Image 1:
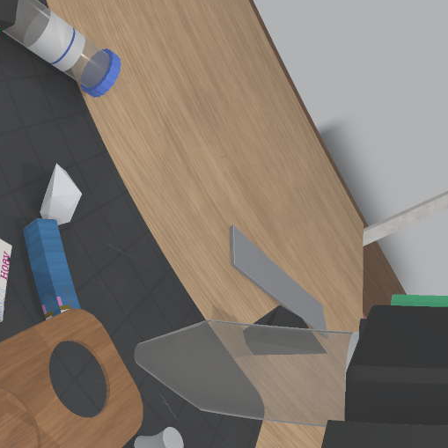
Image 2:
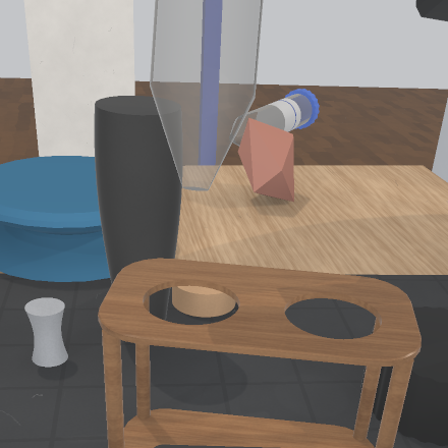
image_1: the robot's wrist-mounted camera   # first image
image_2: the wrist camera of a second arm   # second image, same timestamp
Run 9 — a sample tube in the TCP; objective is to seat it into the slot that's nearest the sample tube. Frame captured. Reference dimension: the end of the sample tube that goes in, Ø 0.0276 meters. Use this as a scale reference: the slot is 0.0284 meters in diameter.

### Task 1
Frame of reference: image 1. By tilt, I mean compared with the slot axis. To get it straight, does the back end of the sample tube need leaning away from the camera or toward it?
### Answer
Toward the camera

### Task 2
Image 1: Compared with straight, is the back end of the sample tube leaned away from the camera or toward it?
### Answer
Away from the camera

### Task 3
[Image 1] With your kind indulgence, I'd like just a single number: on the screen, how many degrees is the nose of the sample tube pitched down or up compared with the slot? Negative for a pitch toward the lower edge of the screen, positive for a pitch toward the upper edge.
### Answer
+26°

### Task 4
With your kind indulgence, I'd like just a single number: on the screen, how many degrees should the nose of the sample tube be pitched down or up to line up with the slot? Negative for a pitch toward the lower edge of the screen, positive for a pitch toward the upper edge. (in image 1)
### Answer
-26°
